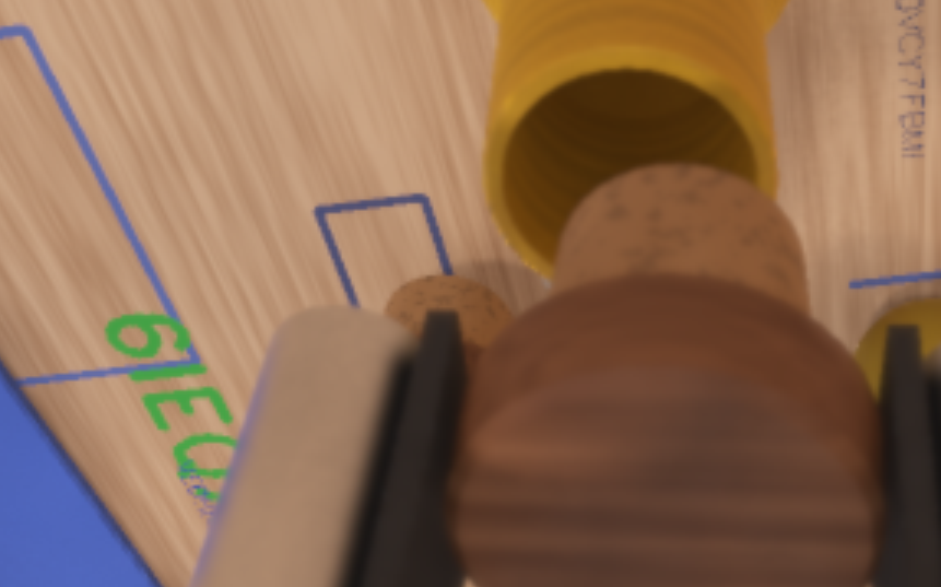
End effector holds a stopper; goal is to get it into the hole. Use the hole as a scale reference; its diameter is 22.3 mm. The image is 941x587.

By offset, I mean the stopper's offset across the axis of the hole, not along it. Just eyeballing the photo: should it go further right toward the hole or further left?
It should go further left.
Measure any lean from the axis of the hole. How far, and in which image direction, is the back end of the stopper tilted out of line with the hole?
3.0° to the left
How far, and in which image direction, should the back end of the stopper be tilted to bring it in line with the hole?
3.0° to the right
